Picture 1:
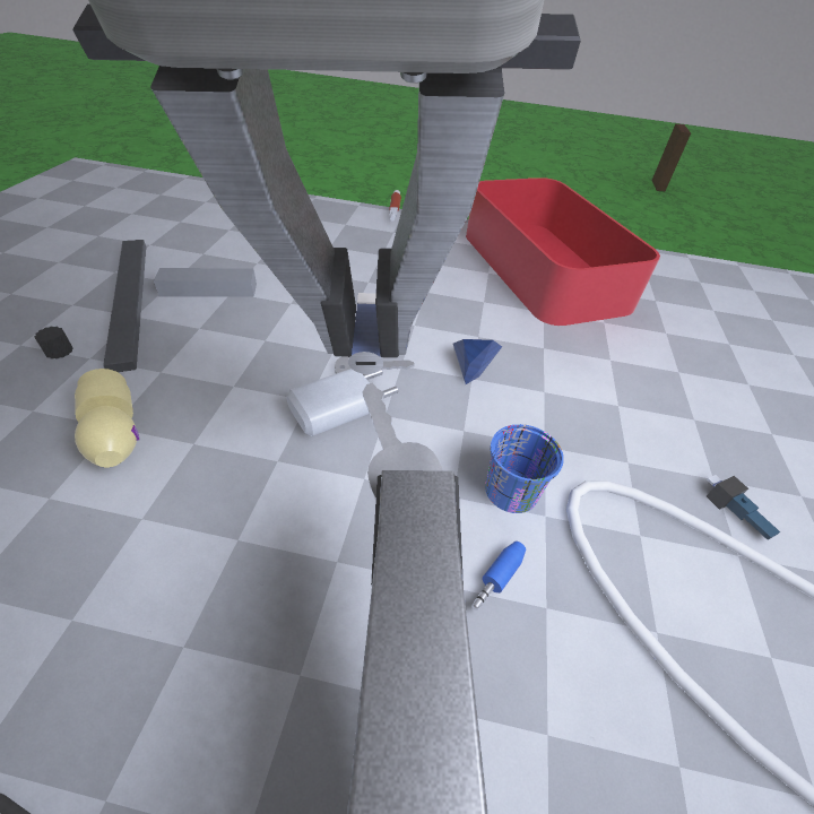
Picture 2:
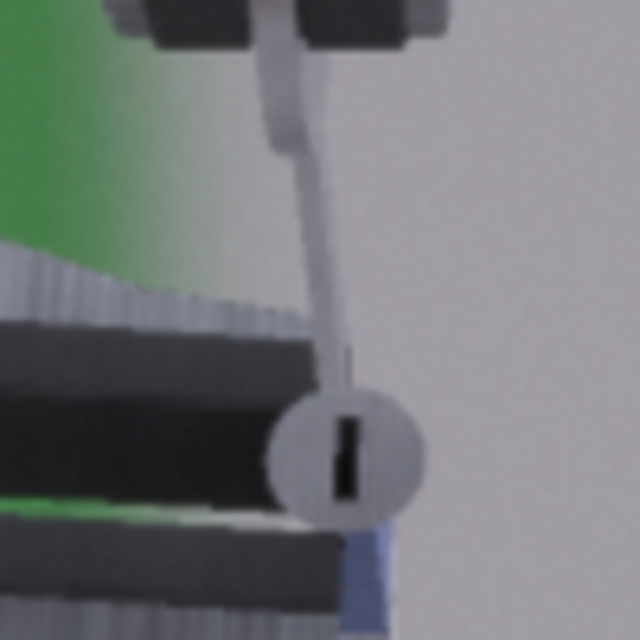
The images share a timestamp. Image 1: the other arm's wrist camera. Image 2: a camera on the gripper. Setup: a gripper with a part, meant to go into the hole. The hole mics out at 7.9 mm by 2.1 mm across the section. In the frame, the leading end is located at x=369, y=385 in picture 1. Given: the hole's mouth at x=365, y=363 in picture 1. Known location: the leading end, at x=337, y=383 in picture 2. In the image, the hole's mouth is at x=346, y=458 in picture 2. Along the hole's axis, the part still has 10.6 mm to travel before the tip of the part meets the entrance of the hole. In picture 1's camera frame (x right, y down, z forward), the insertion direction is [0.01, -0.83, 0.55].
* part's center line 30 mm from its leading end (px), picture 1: x=395, y=450

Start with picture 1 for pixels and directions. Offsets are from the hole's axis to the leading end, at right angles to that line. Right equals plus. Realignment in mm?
-2.1 mm

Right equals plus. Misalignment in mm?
2.1 mm
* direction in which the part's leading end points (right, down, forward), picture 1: [-0.34, -0.77, 0.54]
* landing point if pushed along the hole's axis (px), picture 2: x=345, y=435

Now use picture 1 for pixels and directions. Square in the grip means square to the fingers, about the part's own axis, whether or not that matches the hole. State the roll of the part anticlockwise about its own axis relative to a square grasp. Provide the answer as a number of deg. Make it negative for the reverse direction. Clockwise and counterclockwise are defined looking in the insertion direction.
0
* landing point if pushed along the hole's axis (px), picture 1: x=371, y=362

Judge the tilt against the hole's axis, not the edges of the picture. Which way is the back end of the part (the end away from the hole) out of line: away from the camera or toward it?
Toward it

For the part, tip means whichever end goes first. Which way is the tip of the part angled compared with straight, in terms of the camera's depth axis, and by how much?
Away from the camera, 4°

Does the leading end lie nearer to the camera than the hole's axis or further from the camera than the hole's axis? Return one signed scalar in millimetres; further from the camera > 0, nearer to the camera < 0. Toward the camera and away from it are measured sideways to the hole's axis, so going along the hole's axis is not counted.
-0.5
